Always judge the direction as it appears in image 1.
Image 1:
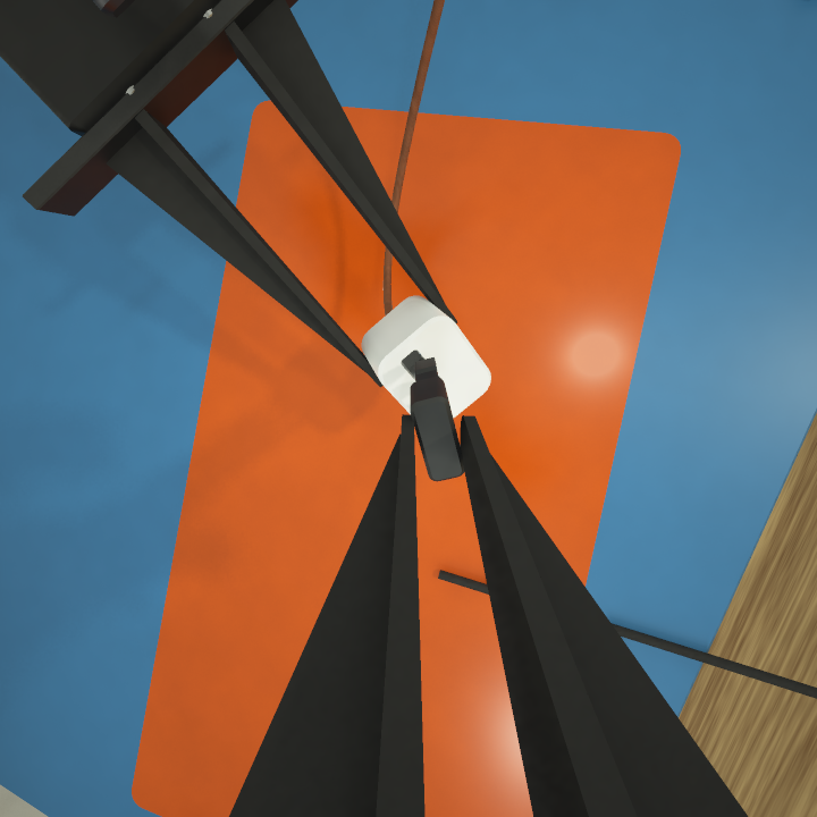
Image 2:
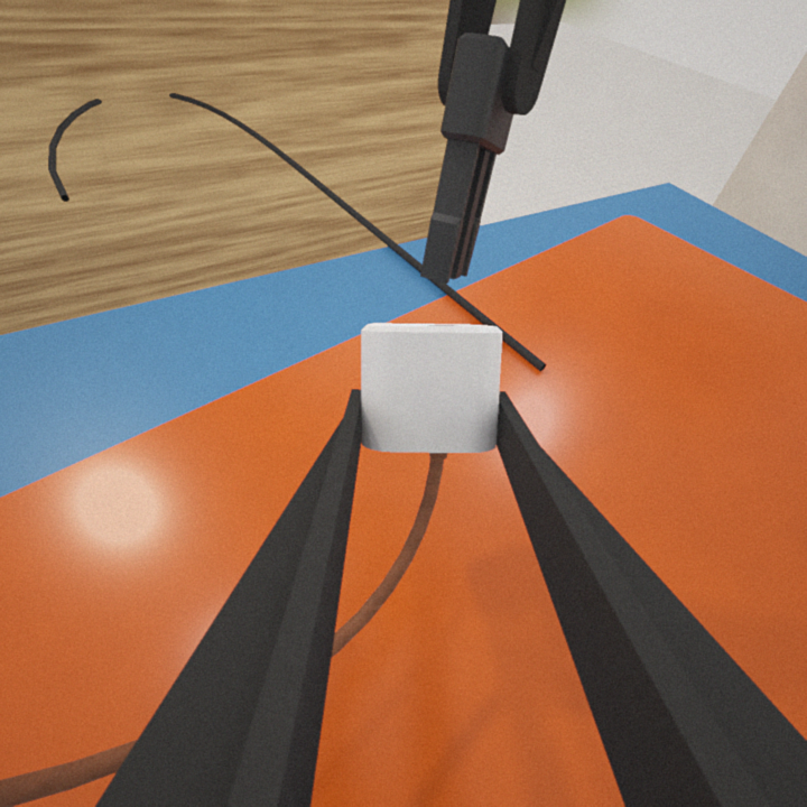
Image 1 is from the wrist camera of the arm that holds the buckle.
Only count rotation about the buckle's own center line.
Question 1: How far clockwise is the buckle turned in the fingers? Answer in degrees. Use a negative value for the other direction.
-16

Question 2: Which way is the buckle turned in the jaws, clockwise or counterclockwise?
Counterclockwise
